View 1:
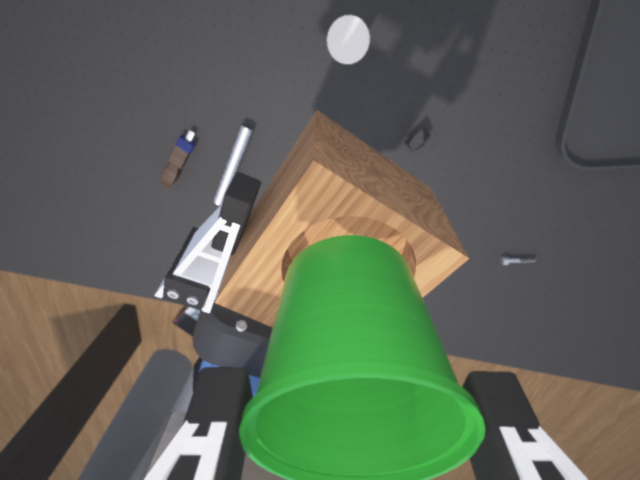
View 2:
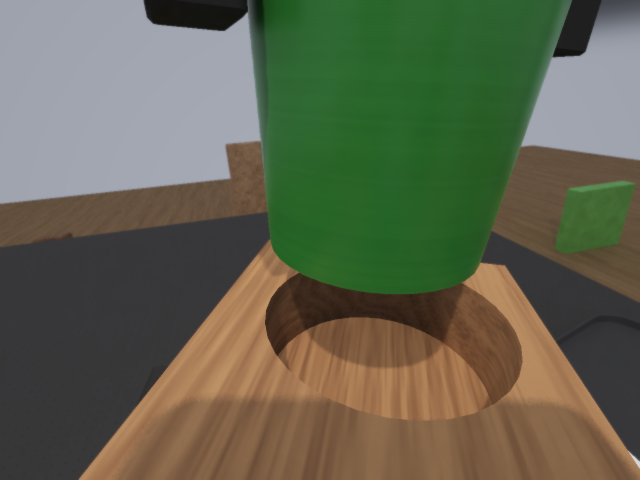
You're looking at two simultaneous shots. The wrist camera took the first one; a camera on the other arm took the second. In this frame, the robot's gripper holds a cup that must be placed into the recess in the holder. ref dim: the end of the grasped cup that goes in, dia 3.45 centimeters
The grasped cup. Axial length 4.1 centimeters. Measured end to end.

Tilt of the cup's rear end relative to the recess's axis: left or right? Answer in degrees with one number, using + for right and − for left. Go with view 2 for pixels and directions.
0
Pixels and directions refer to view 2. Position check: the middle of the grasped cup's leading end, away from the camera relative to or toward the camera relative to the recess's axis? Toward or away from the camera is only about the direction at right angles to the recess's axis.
Away
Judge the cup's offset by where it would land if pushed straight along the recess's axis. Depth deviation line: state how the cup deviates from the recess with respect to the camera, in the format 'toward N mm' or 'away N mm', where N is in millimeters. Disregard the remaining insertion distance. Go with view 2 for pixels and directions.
away 4.1 mm
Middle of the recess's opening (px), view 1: (348, 273)
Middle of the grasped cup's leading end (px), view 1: (348, 286)
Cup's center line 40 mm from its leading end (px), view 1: (359, 440)
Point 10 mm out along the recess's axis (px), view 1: (350, 296)
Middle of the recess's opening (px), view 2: (386, 314)
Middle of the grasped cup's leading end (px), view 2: (371, 239)
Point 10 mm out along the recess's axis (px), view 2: (394, 262)
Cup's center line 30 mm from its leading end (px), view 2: (393, 38)
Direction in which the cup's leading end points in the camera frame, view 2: [-0.04, 0.91, 0.41]
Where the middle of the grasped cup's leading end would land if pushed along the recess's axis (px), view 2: (365, 297)
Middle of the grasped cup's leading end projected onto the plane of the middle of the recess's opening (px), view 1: (345, 258)
